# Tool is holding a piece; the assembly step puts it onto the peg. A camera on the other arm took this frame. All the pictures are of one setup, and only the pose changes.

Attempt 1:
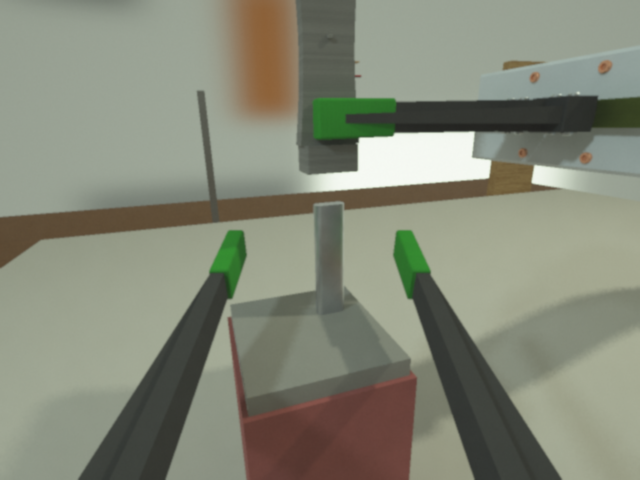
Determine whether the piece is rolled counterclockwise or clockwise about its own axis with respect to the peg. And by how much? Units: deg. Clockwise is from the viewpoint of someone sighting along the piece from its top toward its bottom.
0°
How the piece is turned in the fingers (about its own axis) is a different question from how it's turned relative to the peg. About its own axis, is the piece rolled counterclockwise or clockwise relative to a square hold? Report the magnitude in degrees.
0°
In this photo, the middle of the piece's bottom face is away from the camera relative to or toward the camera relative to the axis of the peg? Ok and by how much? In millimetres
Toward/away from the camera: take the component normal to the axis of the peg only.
0 mm
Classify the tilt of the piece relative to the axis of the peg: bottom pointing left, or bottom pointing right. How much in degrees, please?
0°
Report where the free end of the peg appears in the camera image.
(328, 203)

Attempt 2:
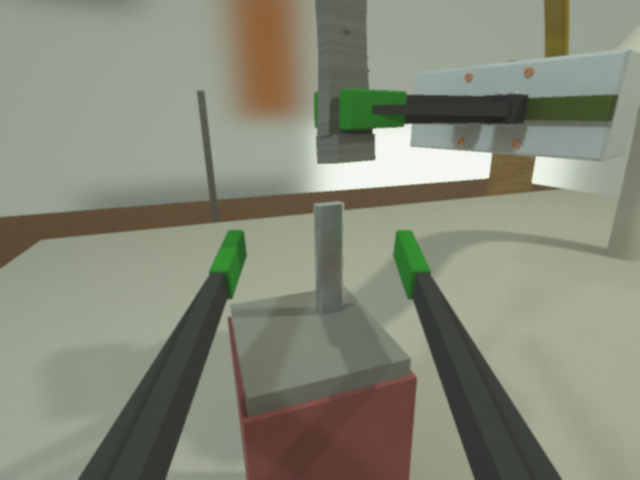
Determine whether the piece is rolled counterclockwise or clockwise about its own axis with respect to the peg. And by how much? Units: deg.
Counterclockwise, 21°
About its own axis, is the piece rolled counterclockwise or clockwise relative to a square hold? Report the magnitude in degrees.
0°
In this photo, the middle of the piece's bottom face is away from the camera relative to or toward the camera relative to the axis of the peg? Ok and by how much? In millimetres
Away, 2 mm
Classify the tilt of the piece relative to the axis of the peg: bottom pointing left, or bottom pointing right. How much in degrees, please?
Right, 2°
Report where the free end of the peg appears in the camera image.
(328, 203)
